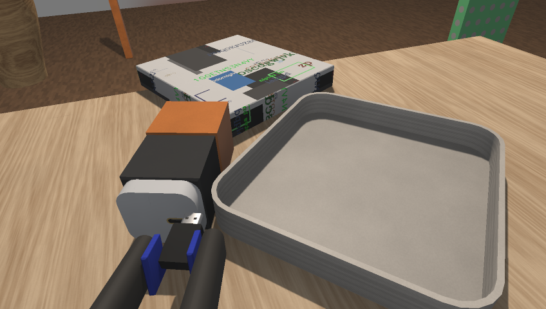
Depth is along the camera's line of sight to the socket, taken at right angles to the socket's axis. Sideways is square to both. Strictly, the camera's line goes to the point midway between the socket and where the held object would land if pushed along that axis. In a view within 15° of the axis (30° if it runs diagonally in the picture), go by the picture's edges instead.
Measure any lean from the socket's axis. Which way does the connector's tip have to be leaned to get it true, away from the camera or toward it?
Away
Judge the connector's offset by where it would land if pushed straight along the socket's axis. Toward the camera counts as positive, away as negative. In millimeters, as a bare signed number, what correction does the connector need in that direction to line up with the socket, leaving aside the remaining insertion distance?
-11
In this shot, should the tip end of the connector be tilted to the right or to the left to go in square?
It should be tilted to the left.
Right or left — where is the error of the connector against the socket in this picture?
Right
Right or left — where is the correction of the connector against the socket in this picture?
Left
